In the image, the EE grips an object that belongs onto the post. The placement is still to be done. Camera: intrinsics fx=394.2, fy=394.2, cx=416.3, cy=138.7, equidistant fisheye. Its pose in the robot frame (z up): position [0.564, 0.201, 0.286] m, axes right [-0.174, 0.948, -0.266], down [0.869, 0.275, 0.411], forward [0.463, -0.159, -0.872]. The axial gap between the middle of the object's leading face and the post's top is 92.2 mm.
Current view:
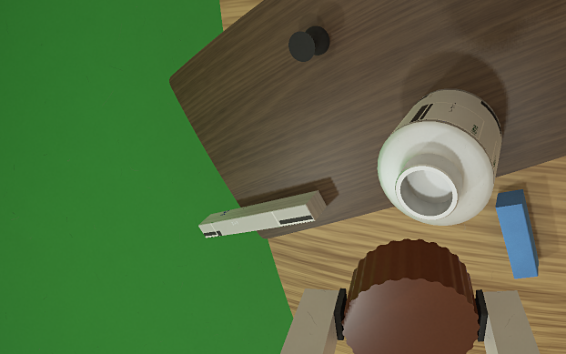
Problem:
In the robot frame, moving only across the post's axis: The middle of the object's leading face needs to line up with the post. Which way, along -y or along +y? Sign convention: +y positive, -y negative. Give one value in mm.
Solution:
-14.1

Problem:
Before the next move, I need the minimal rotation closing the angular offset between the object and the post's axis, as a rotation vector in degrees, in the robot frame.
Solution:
[14, 12, 0]

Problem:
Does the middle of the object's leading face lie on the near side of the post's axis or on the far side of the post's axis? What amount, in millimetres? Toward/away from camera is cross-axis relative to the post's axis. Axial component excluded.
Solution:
Near side, 19.7 mm

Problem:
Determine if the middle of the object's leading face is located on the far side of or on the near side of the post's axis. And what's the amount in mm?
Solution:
Near side, 19.7 mm

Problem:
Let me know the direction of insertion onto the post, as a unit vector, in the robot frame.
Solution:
[0.00, 0.00, -1.00]

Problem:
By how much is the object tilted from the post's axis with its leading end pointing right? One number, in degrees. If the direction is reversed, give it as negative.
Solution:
-12

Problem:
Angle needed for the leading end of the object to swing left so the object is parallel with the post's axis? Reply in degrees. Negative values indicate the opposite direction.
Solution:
-12

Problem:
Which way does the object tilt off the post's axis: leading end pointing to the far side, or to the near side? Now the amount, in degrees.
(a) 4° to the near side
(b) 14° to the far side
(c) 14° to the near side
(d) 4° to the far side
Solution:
b
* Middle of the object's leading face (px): x=411, y=289
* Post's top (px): x=426, y=194
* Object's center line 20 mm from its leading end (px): x=410, y=322
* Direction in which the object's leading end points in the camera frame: [-0.01, -0.27, 0.96]
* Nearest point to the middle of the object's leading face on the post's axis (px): x=373, y=304
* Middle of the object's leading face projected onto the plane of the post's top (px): x=454, y=176
